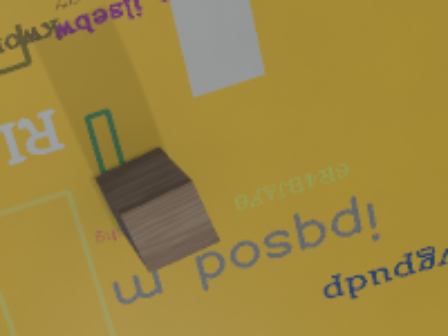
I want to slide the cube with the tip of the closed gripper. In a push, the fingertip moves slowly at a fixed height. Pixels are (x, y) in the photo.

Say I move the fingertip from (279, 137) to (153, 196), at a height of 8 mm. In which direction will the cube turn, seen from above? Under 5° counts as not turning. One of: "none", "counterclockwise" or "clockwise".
none
